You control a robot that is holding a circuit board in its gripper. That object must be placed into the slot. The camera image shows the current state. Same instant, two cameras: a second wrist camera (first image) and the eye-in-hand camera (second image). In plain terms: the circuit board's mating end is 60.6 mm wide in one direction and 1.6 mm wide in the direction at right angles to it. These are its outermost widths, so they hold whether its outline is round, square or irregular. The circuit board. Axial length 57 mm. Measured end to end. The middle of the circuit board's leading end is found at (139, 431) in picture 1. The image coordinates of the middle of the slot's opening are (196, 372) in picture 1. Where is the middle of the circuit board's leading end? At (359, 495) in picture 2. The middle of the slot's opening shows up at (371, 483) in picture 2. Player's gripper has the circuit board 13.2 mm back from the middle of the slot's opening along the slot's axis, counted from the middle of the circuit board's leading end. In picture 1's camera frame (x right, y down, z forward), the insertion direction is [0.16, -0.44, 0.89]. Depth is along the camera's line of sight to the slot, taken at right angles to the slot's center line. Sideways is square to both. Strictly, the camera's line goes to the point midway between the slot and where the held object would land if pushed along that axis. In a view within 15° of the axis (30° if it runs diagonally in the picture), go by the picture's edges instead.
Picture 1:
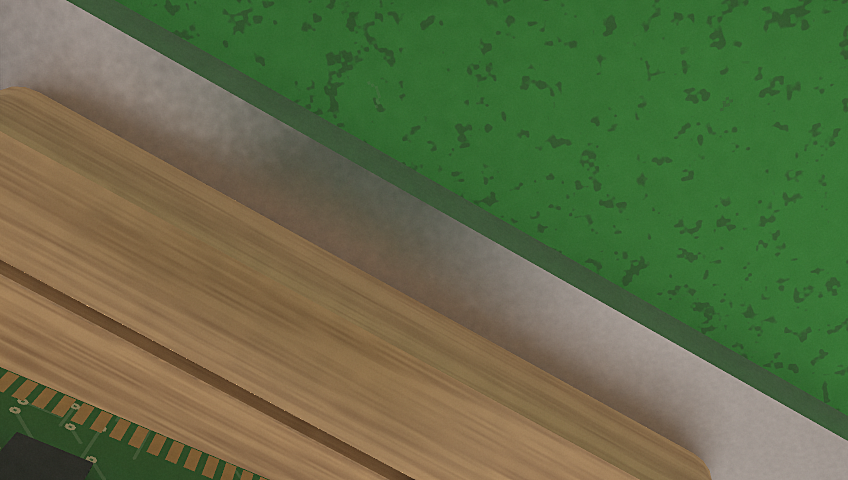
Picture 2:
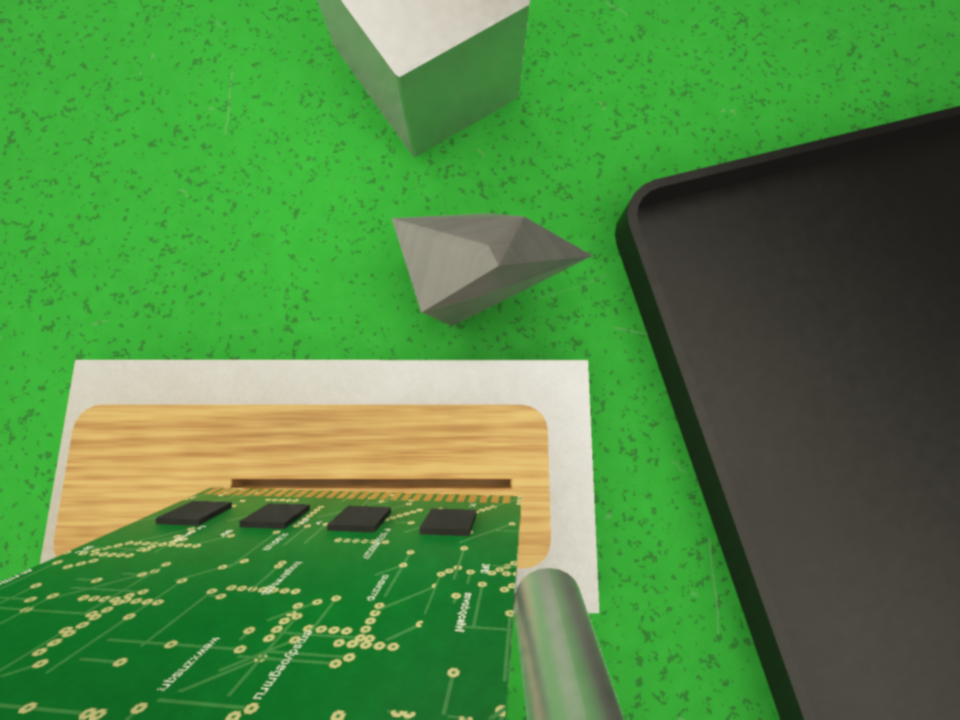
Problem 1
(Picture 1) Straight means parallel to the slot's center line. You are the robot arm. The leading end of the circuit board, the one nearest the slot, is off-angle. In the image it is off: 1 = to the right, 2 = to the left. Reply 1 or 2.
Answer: 2
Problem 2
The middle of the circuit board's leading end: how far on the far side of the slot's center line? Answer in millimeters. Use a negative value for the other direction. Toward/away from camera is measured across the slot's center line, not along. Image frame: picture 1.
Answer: -0.9
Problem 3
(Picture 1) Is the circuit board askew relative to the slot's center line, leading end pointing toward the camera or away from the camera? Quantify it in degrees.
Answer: away, 14°
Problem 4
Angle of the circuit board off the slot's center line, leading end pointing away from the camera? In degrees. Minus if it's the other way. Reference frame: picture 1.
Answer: 14
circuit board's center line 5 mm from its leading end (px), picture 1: (124, 456)
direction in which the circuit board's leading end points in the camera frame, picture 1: [-0.06, -0.30, 0.95]
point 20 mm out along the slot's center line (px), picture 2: (344, 492)
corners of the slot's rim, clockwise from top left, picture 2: (234, 479), (508, 479), (508, 488), (233, 488)
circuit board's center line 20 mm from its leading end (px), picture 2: (306, 542)
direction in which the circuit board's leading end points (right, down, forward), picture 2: [0.12, -0.05, 0.99]
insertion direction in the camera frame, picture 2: [-0.01, 0.19, 0.98]
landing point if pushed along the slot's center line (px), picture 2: (375, 489)
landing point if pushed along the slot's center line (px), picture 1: (192, 362)
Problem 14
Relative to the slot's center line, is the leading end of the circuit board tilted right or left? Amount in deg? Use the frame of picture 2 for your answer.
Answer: right, 7°
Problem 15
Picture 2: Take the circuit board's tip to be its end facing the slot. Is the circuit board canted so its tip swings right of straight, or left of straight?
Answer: Right
